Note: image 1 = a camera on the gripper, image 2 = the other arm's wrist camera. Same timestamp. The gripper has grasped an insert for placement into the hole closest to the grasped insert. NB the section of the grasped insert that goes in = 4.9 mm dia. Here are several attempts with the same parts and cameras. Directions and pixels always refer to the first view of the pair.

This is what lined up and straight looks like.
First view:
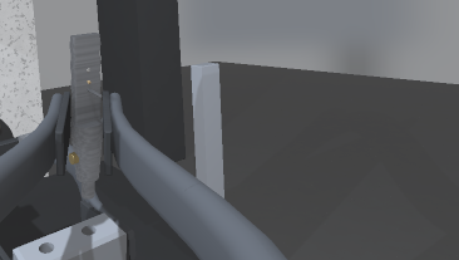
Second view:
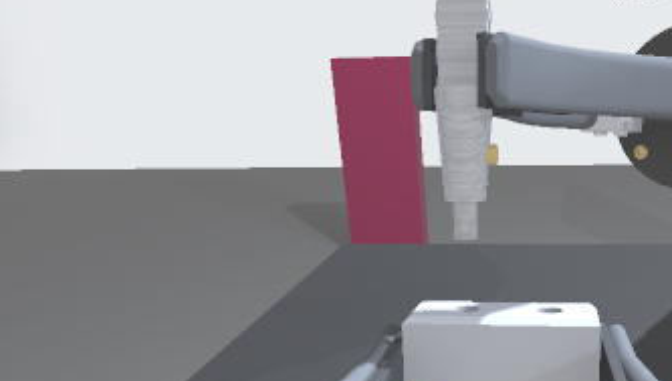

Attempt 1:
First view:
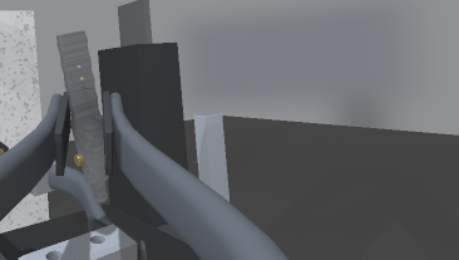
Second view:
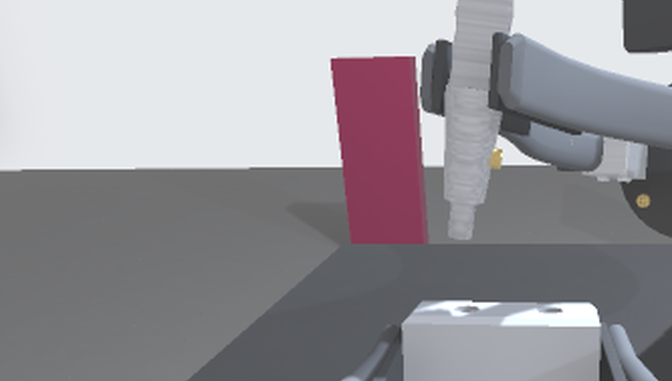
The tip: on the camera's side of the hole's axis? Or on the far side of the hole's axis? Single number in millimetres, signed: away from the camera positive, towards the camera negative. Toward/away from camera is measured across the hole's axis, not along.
0
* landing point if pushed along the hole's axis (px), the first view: [101, 239]
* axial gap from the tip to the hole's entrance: 15 mm

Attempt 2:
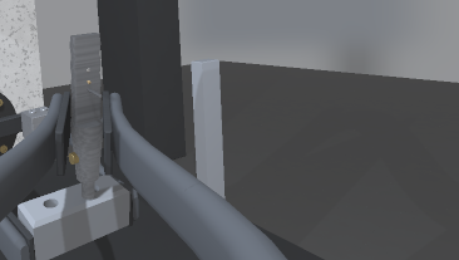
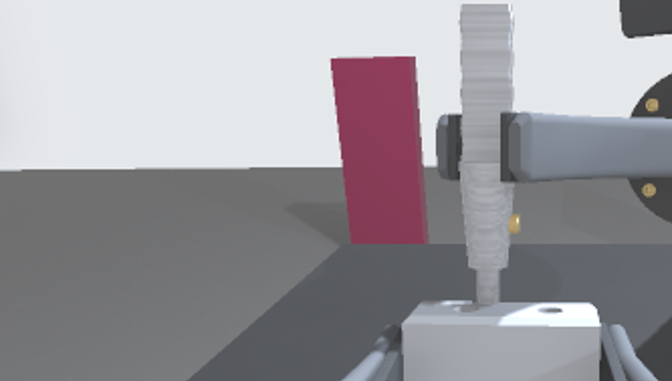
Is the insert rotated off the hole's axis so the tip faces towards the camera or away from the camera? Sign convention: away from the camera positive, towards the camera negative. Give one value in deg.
0.0
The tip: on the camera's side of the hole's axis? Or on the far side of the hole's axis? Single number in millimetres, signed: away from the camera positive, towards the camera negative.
-5
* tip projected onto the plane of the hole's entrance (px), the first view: [88, 197]
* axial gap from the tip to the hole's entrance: 1 mm

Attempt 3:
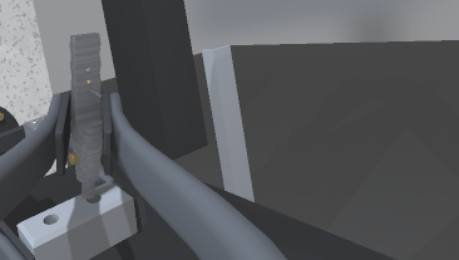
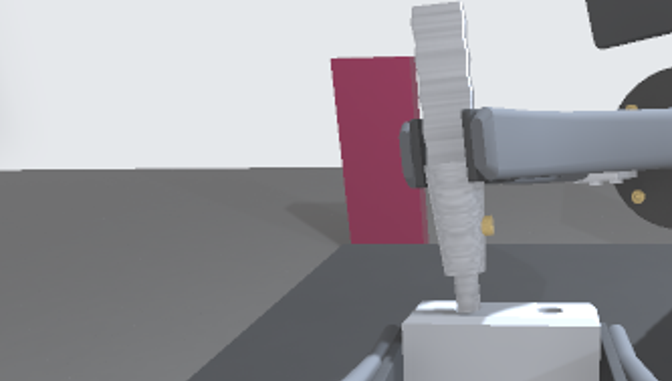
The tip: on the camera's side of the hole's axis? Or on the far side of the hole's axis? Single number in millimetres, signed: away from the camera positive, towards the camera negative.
2
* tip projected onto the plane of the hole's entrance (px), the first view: [88, 196]
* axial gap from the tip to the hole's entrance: 0 mm

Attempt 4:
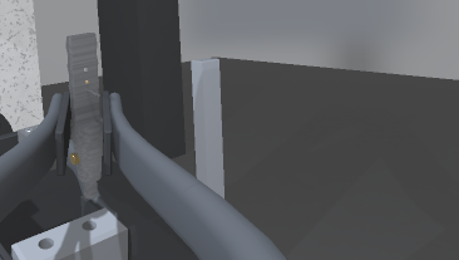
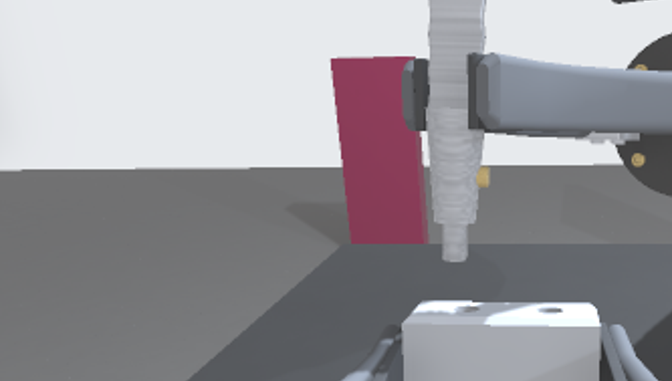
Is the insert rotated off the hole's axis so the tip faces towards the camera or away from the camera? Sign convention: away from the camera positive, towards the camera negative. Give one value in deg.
-0.6
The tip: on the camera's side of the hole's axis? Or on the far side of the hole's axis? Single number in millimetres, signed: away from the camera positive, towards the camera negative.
3
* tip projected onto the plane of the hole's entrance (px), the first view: [91, 220]
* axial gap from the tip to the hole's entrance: 11 mm
